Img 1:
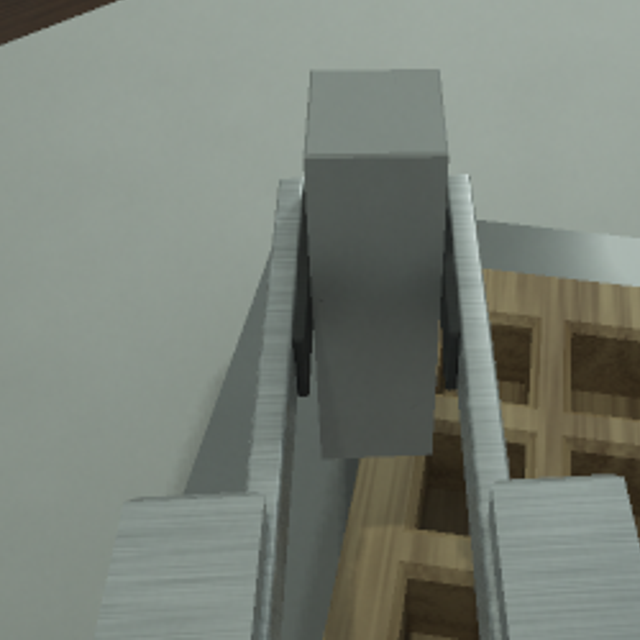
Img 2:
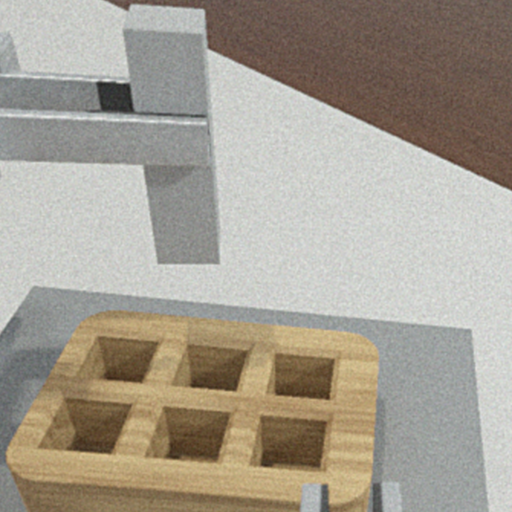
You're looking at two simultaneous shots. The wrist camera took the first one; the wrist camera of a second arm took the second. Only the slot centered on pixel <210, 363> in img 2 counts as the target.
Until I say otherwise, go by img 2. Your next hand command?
Roll the grasped block 11° clockwise, as seen from its back end. Move the grasped block 2.5 mm to the right and 19.5 mm toward the viewer. Then push it straight in.
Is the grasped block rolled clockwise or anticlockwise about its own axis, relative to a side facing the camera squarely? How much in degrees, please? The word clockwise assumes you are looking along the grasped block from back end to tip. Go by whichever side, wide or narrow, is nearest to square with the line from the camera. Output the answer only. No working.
clockwise, 6°
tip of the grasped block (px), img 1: (376, 409)
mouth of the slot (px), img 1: (473, 479)
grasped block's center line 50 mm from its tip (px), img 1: (376, 201)
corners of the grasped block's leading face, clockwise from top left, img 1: (325, 366), (426, 362), (431, 456), (321, 460)
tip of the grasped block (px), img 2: (190, 248)
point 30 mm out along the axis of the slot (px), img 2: (203, 287)
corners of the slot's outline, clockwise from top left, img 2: (186, 339), (247, 345), (236, 387), (170, 381)
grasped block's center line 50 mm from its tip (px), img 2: (172, 86)
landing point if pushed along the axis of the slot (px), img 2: (198, 326)
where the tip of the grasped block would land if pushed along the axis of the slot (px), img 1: (376, 505)
